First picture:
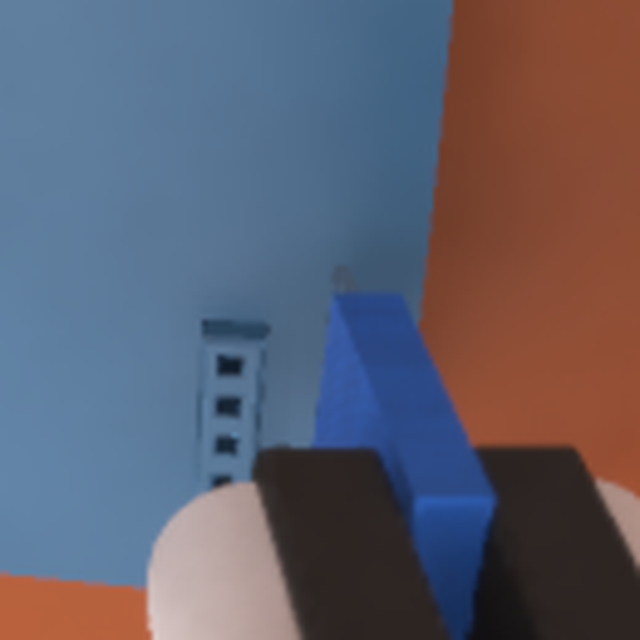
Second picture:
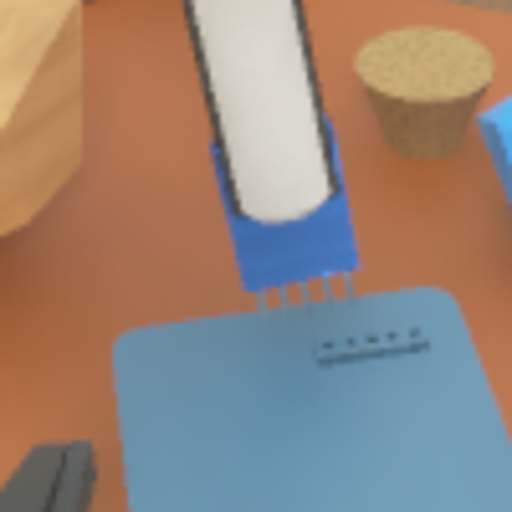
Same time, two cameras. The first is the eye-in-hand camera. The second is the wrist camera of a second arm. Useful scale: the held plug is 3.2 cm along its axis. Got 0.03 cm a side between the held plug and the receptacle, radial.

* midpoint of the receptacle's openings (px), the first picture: [225, 446]
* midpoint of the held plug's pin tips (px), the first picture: [329, 365]
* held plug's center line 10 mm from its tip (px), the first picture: [357, 440]
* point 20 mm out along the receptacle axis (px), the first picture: [198, 636]
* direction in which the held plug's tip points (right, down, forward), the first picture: [0.01, -0.39, 0.92]
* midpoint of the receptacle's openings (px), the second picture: [371, 338]
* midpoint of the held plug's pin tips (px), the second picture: [309, 312]
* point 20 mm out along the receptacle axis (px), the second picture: [371, 240]
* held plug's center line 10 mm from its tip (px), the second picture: [297, 258]
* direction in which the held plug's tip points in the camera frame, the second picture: [0.18, 0.82, 0.53]
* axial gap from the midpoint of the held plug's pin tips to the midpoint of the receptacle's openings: 1.2 mm
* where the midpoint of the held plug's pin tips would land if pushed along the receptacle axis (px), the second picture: [309, 317]
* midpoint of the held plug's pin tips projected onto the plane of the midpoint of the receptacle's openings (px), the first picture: [329, 355]
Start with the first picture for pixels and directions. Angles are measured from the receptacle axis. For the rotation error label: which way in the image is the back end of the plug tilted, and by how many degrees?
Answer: Right, 12°
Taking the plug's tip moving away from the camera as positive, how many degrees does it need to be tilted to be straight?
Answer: -7°
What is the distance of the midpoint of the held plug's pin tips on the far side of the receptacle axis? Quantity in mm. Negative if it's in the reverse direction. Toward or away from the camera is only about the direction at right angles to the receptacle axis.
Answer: -8.8
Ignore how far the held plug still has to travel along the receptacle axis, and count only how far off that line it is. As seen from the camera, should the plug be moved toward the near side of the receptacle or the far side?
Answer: far
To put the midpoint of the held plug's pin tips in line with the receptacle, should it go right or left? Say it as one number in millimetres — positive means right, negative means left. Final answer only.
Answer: -6.6
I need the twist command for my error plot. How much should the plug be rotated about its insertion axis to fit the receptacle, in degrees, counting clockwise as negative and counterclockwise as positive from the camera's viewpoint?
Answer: 3°
